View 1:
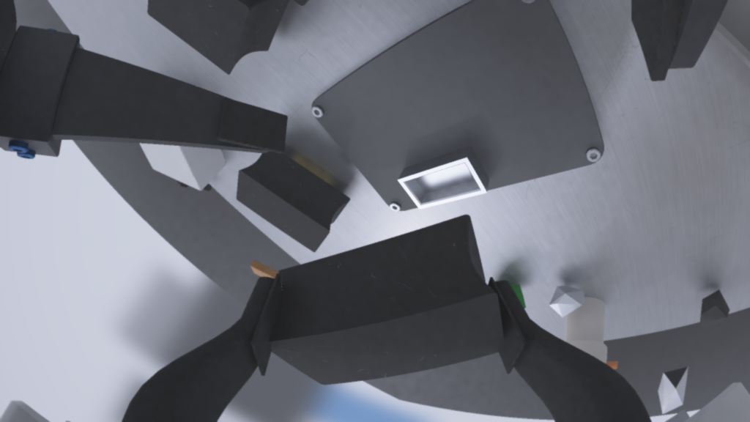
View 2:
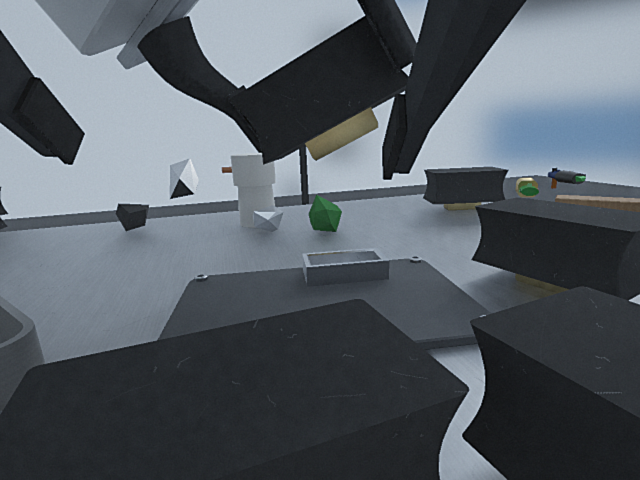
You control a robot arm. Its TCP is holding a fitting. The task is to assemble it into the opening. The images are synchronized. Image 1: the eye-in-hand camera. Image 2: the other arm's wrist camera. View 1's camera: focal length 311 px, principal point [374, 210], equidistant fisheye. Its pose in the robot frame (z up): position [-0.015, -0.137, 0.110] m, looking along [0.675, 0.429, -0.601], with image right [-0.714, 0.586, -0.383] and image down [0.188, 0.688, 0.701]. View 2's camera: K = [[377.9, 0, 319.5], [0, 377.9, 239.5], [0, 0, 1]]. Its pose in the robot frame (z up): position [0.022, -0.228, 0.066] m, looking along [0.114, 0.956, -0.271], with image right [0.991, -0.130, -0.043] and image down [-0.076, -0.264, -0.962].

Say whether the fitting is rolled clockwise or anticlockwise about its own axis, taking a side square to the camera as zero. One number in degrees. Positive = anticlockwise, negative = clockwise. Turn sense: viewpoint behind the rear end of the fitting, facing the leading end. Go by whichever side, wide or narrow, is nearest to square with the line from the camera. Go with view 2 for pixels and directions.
-4
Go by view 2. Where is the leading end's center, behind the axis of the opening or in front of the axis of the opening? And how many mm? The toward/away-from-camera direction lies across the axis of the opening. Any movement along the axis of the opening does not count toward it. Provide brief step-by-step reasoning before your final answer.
View 2: leading end at [347, 144], opening at [343, 256]
View 1: leading end at [384, 261], opening at [441, 185]
Let g be the gap along the axis, d the offset away from view 2's camera, and s the offset to the right in view 2
s ≈ 2.6 mm
In view 2 it looks 42.8 mm out along the axis: 0.95 g + 0.32 d = 42.8
In view 1 it looks -8.0 mm across the axis (right is positive): 0.56 d - 0.83 s = -8.0
Solving: g = 48.6 mm, d = -10.4 mm
Answer: 10.4 mm in front
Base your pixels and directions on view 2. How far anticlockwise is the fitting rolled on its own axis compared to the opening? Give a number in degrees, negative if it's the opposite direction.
-15
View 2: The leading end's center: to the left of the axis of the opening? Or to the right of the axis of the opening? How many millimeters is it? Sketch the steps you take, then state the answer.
Leading end at [347, 144], opening at [343, 256]
Gap along the axis ≈ 48.6 mm
Pushed straight in, it lands at [350, 264]
Its miss has a component of 6.0 px to the right
Scale that way ≈ 2.33 px/mm
Offset = 6.0 / 2.33 = 2.6 mm
Answer: 2.6 mm right
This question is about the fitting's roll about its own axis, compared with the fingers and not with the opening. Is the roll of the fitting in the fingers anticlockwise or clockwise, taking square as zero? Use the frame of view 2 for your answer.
Anticlockwise
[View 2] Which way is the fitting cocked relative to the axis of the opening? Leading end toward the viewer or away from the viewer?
Toward
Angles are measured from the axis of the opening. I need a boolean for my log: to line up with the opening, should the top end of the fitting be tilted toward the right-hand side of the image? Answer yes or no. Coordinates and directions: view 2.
yes
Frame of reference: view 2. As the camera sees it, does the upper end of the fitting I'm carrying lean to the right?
No
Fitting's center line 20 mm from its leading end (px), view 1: [387, 314]
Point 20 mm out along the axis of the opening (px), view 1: [428, 219]
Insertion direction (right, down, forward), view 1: [0.38, -0.70, 0.60]
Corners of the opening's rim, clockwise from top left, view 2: [307, 254], [373, 249], [382, 258], [311, 264]
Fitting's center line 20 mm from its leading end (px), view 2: [323, 95]
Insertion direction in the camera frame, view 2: [0.04, 0.96, 0.27]
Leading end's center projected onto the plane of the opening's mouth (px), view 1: [427, 167]
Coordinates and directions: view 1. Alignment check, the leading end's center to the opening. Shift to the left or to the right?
Right
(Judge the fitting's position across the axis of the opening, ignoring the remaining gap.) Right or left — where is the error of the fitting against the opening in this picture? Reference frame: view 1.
Left
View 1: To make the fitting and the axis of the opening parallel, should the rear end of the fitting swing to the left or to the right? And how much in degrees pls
21 degrees left
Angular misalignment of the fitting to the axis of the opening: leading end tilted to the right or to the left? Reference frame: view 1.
Left
